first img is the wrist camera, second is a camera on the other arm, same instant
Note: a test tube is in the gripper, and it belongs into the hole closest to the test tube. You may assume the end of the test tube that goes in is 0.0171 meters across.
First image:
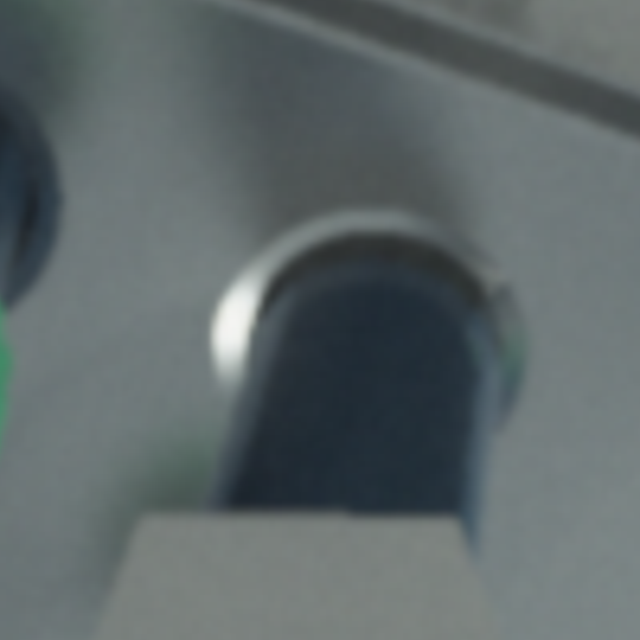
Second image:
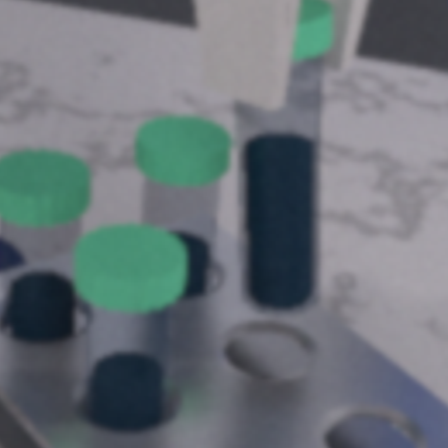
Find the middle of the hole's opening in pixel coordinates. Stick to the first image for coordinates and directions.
[372, 355]

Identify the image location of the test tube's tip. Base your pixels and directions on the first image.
[375, 369]

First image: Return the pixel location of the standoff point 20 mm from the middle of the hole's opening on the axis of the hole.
[379, 476]

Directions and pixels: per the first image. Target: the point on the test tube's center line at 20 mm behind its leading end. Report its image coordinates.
[347, 500]

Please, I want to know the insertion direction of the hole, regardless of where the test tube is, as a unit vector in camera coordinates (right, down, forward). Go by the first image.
[0.00, -0.49, 0.87]

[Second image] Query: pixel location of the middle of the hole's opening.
[267, 349]

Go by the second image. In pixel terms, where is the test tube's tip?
[280, 298]

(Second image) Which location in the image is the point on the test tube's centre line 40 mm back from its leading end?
[278, 124]

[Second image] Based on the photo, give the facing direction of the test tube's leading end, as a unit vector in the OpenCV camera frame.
[0.02, 0.85, 0.53]

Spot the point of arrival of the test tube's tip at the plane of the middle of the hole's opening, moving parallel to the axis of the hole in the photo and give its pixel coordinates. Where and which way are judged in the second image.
[276, 341]

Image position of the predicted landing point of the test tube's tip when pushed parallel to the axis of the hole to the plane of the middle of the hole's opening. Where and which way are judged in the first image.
[372, 306]

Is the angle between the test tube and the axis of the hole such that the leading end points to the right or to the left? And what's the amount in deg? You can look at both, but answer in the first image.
Right, 6°

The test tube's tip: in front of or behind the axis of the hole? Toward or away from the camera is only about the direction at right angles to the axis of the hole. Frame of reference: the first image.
In front

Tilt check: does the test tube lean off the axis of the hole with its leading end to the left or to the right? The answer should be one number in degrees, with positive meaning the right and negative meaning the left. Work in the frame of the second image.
5
